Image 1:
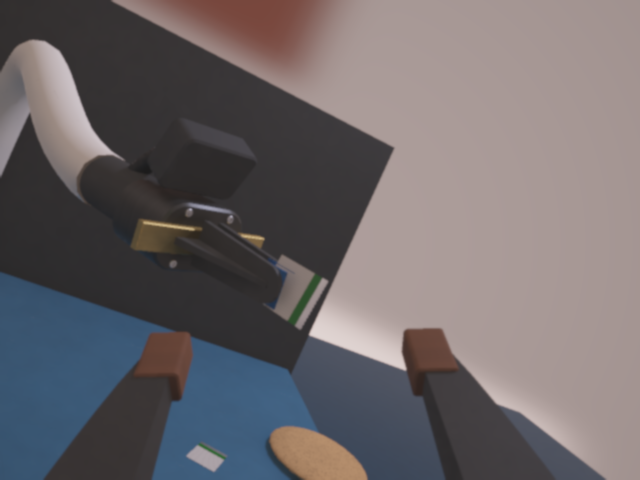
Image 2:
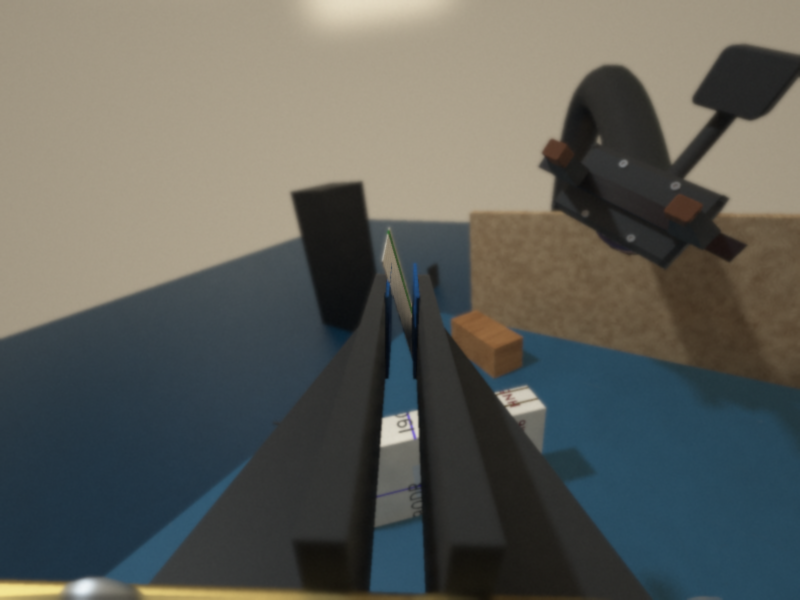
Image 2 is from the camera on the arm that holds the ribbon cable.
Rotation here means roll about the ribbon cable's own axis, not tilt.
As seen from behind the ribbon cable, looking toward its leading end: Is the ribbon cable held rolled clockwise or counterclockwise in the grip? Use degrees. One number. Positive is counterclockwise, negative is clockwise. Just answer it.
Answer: 16
